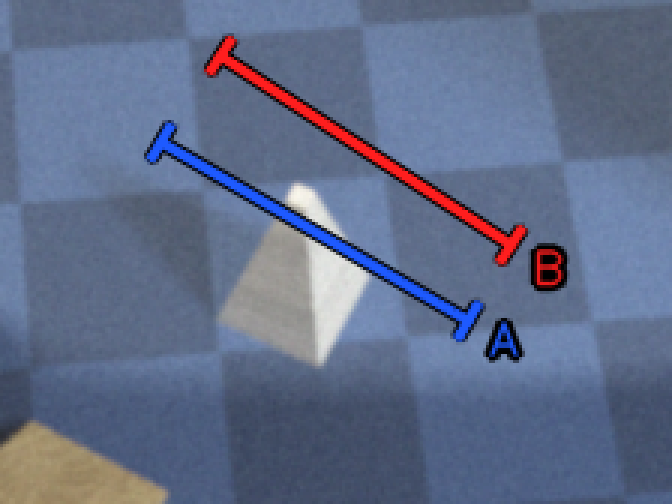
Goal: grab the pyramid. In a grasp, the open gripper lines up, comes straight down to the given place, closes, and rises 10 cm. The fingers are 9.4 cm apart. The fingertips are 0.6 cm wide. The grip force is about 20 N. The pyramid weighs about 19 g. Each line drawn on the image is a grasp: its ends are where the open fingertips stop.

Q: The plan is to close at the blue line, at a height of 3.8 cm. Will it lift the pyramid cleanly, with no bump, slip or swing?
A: Yes
